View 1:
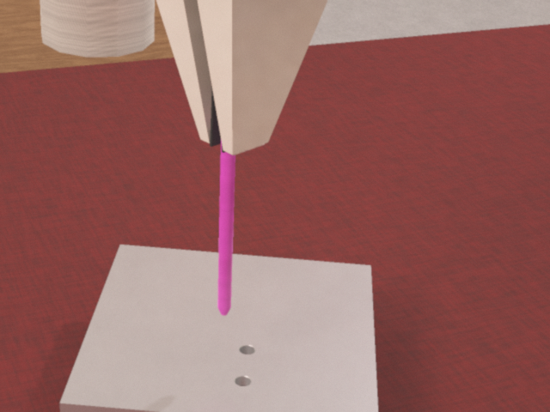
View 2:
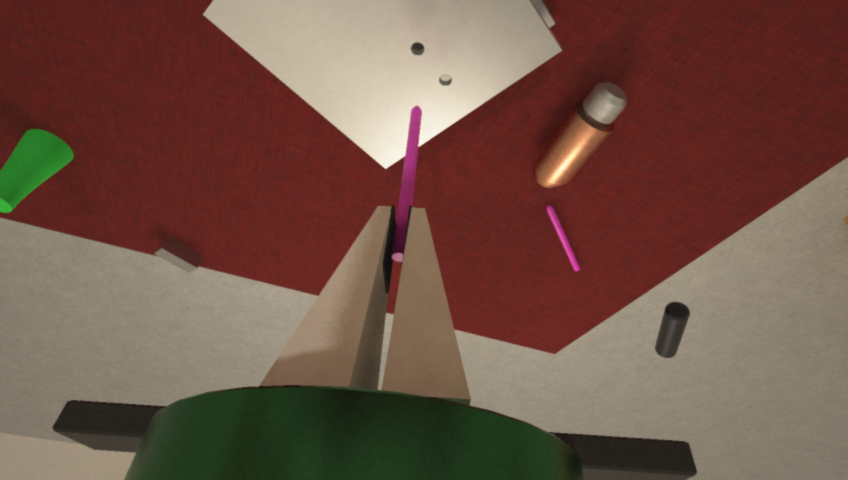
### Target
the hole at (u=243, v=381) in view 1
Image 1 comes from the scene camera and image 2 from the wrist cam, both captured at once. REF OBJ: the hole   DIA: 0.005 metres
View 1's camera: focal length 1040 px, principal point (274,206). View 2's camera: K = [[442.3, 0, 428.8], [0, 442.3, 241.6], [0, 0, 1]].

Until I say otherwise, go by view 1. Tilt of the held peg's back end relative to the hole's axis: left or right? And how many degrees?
left, 1°
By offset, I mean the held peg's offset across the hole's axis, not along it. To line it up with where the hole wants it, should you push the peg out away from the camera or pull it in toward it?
Pull in
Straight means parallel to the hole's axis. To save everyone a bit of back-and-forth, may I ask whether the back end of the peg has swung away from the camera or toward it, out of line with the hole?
Toward
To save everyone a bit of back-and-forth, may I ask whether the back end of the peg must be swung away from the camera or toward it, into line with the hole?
Away
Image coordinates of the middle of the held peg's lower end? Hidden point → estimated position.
(224,313)
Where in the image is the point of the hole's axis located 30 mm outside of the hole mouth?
(248,298)
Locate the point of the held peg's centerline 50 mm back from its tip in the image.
(227,166)
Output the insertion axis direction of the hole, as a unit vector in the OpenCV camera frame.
[-0.06, 0.88, 0.46]
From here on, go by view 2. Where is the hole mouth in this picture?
(445,80)
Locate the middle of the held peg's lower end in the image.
(417,107)
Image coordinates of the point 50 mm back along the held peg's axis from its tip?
(404,209)
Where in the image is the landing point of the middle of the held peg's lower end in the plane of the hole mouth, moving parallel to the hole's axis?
(420,79)
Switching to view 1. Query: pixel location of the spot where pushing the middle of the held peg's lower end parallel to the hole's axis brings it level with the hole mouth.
(221,366)
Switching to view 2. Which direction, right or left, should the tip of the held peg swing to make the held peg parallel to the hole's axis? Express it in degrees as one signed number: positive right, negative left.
0
